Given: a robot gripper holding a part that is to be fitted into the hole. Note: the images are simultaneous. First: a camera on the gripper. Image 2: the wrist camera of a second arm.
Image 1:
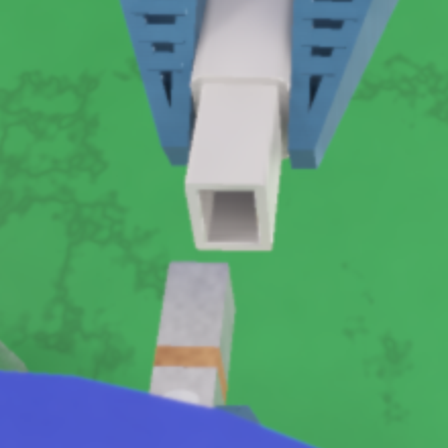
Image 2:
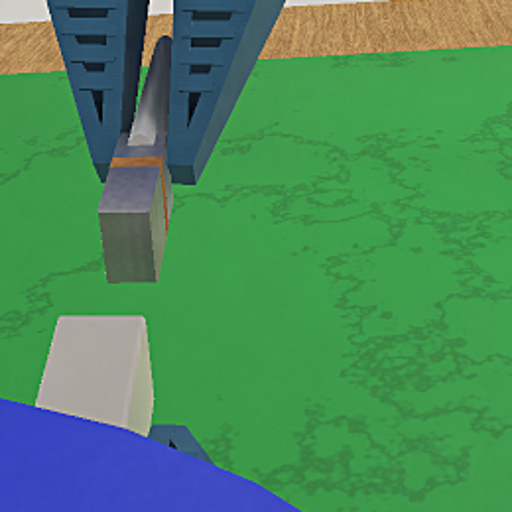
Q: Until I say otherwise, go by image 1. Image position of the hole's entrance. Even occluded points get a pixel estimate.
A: [229, 218]
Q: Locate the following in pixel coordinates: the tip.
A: [203, 283]
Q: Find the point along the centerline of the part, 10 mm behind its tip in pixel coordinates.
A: [192, 374]
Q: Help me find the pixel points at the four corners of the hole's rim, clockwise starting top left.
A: [197, 190], [254, 191], [259, 244], [206, 243]
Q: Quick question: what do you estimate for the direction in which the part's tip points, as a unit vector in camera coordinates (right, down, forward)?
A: [0.00, -0.78, 0.62]
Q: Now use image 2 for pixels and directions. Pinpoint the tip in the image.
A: [127, 248]
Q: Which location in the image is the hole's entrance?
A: [107, 360]
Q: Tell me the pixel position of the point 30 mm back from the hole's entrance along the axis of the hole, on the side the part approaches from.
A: [143, 183]
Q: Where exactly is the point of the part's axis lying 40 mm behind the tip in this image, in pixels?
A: [166, 84]
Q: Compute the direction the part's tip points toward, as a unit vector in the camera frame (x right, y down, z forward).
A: [0.00, 0.43, -0.90]
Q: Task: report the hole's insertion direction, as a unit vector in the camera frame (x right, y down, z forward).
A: [0.00, 0.51, -0.86]
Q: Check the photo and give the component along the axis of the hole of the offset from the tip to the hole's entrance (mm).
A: 12.0 mm
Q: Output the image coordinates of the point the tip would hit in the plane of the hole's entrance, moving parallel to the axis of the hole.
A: [111, 326]
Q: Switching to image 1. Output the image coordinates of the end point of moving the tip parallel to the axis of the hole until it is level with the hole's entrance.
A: [217, 192]
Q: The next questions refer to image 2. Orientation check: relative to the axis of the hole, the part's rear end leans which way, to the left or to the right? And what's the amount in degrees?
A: Right, 1°
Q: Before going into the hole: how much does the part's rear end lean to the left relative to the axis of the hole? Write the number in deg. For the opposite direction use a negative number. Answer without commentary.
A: -1
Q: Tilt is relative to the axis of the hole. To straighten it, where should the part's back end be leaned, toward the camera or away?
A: It should be leaned toward the camera.
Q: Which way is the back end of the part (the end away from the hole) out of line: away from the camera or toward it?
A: Away from the camera
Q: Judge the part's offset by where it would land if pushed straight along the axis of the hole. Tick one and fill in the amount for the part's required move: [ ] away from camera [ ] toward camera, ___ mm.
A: Away from camera, 5.3 mm
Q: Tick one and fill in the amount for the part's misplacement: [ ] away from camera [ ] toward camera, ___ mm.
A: Toward camera, 5.3 mm
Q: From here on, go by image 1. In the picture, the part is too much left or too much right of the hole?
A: Too much left
